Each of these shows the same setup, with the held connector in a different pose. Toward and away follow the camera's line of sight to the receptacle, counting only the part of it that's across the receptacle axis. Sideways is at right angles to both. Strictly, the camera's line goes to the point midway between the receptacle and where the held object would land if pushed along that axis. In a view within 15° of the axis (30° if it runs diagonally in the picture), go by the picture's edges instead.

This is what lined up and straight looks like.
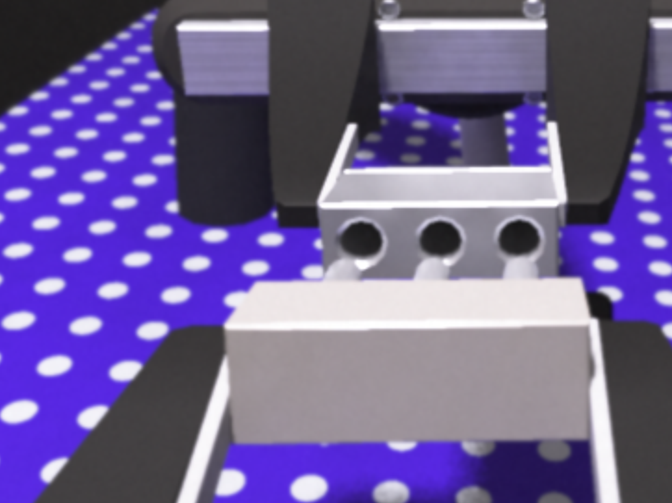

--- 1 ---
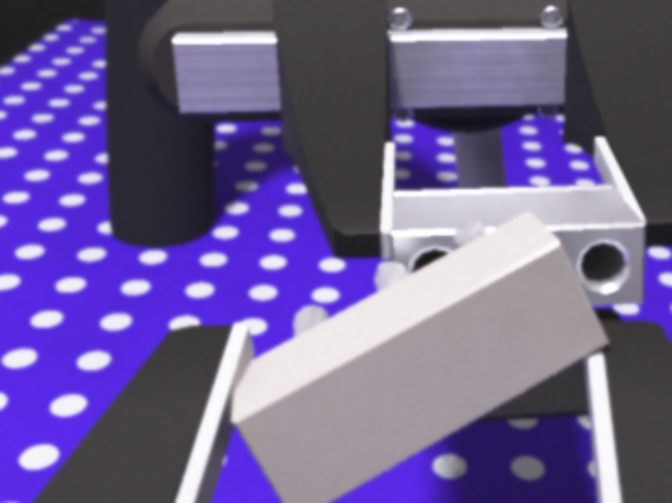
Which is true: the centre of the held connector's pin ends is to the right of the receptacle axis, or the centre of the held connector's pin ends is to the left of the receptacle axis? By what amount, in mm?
left, 18 mm

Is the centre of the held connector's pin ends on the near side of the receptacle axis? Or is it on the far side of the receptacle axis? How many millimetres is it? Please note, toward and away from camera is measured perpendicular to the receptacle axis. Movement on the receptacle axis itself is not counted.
near side, 3 mm
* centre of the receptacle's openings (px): [520, 269]
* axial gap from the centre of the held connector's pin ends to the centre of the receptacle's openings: 3 mm

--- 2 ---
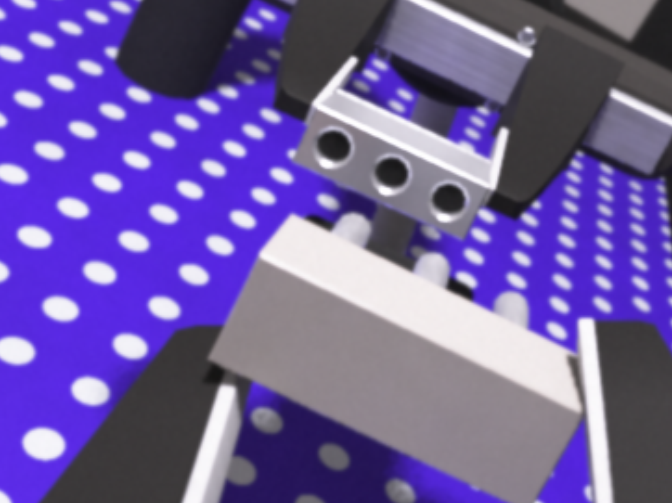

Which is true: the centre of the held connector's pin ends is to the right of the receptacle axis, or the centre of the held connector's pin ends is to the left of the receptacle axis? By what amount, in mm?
right, 11 mm

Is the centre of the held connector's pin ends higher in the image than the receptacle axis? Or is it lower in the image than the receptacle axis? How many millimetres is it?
lower, 2 mm
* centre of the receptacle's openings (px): [391, 174]

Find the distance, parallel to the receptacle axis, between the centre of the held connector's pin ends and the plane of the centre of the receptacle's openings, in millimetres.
Hard to tell from nearly end-on: about 50 to 70 mm. A look from the side would settle it.

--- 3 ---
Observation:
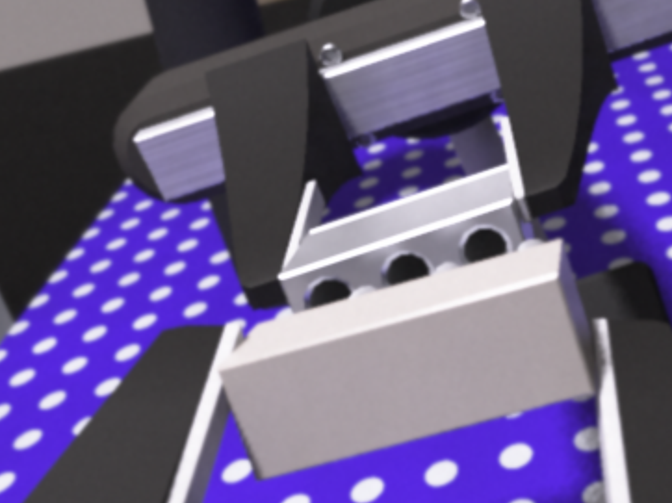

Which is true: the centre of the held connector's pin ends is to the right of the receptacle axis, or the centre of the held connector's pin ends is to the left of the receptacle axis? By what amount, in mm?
right, 6 mm

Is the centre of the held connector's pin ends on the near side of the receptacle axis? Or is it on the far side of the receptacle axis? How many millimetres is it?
near side, 4 mm
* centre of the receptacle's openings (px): [407, 276]
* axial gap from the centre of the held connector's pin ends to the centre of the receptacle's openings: 9 mm

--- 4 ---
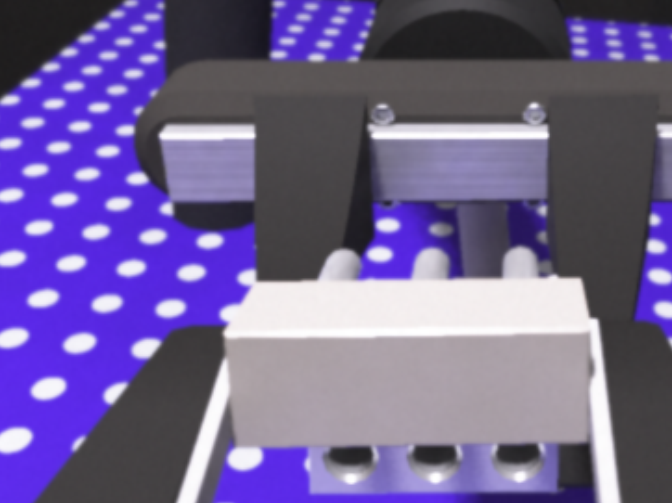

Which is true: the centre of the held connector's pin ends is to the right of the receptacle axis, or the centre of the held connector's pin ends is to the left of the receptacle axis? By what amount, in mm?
left, 4 mm

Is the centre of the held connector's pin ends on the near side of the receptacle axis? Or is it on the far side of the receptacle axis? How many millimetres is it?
near side, 29 mm
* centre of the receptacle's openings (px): [434, 456]
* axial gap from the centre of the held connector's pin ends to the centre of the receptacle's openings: 0 mm

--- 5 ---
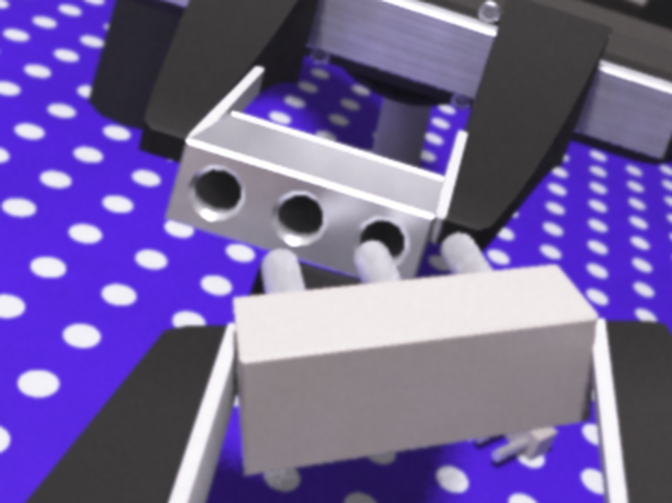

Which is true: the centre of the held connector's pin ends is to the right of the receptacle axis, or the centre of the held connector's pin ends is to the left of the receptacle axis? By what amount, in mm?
right, 11 mm
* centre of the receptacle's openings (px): [299, 218]
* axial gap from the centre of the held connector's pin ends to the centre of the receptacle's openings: 6 mm

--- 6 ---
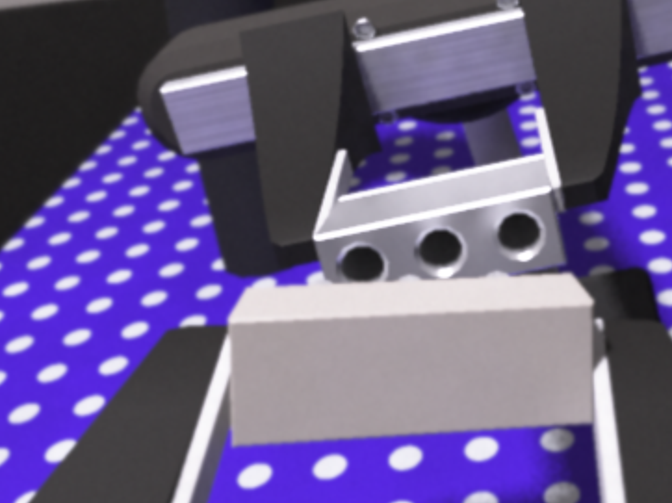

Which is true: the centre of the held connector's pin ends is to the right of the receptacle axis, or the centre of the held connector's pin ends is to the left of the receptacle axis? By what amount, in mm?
left, 3 mm

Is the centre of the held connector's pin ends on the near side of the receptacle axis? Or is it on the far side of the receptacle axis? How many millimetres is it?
far side, 3 mm
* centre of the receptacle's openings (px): [440, 251]
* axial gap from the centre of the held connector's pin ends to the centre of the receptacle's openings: 13 mm
